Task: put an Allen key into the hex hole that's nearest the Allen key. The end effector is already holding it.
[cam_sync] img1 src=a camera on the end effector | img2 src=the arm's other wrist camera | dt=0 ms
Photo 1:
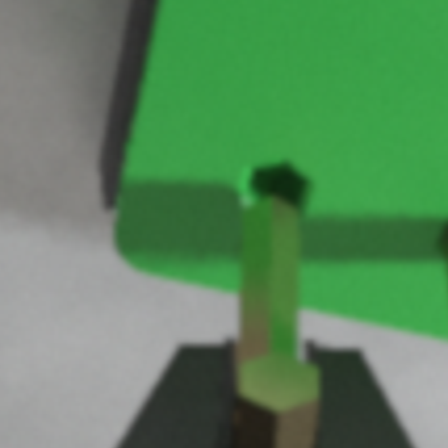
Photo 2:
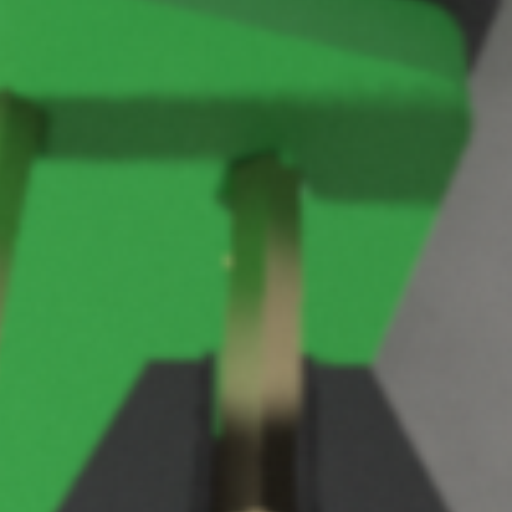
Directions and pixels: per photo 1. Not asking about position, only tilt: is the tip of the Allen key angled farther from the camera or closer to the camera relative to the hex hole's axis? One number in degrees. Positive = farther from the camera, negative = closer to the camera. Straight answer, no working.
+3
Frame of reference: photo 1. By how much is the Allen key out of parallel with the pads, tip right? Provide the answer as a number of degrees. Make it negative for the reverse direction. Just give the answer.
0
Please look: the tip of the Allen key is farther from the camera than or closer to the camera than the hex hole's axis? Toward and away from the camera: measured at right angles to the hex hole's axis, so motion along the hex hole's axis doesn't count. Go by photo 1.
Farther
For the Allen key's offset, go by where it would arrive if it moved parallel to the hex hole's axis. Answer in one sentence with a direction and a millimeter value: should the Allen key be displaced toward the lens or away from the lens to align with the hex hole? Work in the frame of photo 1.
It should be displaced 3 mm toward the lens.
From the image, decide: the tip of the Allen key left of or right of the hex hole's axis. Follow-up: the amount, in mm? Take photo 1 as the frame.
Left, 1 mm
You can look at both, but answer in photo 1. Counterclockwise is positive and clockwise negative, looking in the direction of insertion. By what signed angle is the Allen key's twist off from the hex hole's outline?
+11°
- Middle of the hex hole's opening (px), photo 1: (275, 192)
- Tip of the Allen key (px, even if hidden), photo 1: (269, 220)
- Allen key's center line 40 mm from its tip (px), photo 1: (267, 416)
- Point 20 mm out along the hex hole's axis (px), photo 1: (272, 286)
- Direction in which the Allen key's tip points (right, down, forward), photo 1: [0.01, -0.71, 0.70]
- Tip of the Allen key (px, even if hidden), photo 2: (267, 183)
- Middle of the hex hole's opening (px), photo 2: (260, 189)
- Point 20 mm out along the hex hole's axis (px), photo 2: (258, 301)
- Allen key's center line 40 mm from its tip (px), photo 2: (257, 447)
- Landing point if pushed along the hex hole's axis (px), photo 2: (267, 169)
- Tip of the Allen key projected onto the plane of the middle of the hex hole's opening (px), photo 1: (270, 208)
